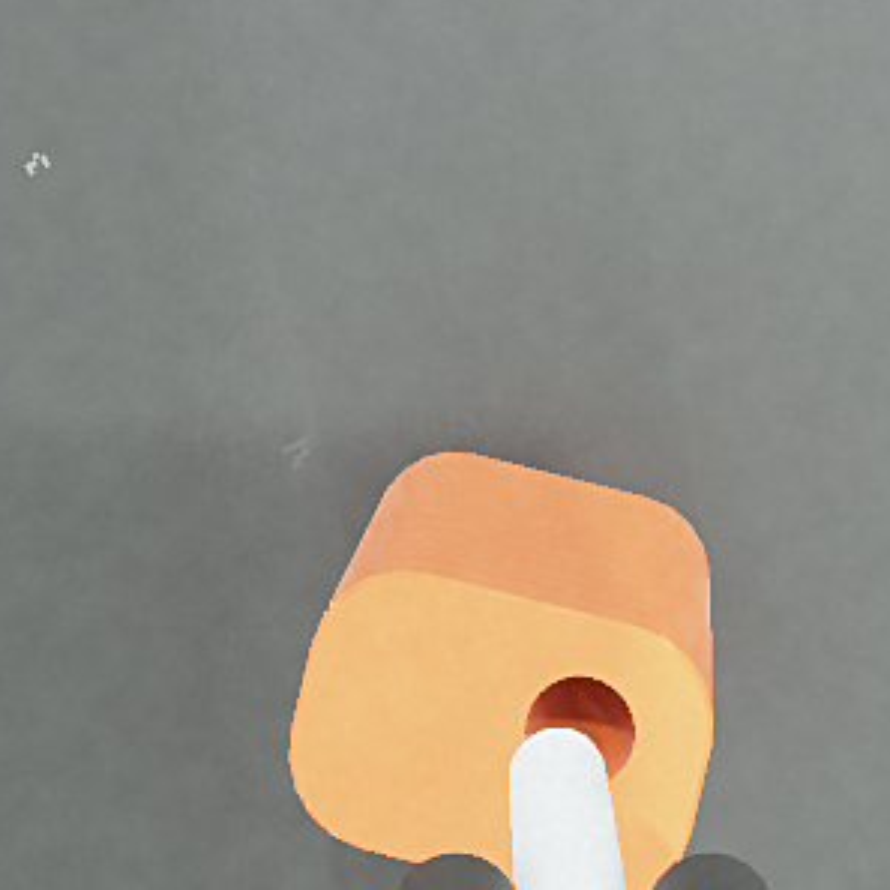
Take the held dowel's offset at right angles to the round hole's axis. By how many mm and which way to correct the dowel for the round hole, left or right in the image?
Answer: 1.3 mm right
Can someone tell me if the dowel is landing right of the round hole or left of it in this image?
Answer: It's landing left of it.
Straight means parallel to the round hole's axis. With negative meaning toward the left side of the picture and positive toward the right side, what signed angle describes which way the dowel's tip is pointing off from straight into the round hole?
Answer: -6°
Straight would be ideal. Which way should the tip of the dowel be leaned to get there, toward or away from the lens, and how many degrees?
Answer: Toward the lens, 3°
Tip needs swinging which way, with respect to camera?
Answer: Toward the camera.
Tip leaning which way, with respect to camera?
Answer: Away from the camera.
